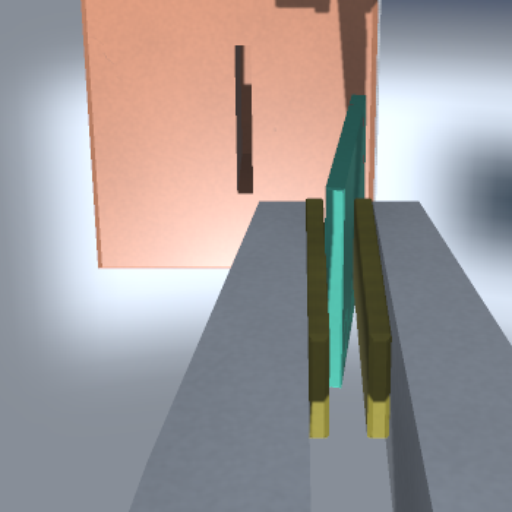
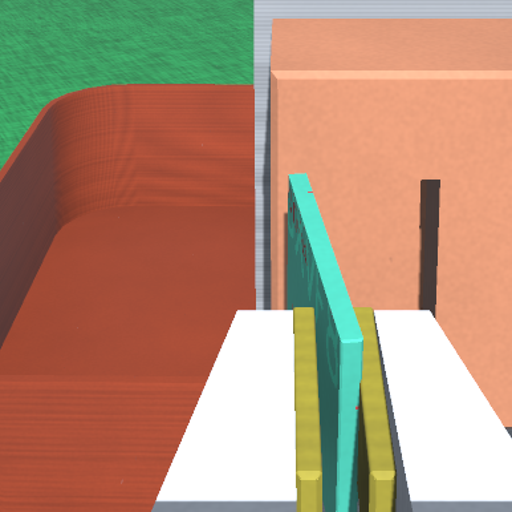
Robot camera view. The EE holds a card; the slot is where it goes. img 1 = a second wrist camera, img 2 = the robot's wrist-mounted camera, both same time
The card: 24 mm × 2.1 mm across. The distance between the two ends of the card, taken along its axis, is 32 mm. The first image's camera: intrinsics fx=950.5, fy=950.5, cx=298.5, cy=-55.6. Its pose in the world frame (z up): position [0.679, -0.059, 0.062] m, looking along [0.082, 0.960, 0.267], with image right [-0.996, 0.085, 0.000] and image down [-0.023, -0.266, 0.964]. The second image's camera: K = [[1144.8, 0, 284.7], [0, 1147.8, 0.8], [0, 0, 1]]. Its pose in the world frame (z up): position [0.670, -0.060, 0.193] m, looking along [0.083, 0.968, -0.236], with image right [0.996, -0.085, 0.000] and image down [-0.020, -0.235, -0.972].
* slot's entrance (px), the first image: (244, 121)
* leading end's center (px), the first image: (357, 174)
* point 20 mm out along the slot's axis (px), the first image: (235, 189)
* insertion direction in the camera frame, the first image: [0.00, -0.27, 0.96]
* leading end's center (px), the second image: (295, 263)
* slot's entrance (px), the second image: (427, 269)
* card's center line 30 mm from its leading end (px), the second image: (344, 435)
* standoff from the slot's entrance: 0.0076 m
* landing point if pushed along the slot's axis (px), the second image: (295, 235)
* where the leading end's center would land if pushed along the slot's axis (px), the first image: (354, 149)
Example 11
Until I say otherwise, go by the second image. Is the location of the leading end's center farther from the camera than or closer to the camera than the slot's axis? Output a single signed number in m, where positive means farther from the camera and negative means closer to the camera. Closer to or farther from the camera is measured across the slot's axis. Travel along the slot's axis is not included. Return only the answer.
-0.0071
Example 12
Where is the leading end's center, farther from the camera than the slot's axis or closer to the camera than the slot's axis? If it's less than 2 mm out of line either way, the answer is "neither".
closer
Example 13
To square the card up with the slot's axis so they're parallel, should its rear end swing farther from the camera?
no
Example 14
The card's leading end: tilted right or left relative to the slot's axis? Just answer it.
left
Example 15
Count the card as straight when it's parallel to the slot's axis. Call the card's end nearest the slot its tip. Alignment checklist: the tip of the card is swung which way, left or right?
left
